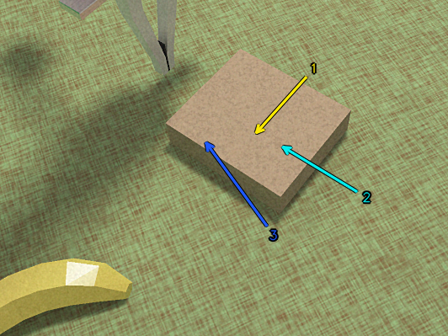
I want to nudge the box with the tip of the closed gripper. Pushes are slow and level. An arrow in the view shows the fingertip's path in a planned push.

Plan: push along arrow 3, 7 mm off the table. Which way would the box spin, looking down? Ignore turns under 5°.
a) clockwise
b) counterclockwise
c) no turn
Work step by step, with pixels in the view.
The push goes from [266, 225] to [206, 143].
In the view, it goes mostly up.
The center of mass is at [258, 126]. Projected to the push's height, it's at [259, 130].
The push's line passes left of the center of mass.
Pushing up, left of the center of mass, turns it clockwise.
Answer: a
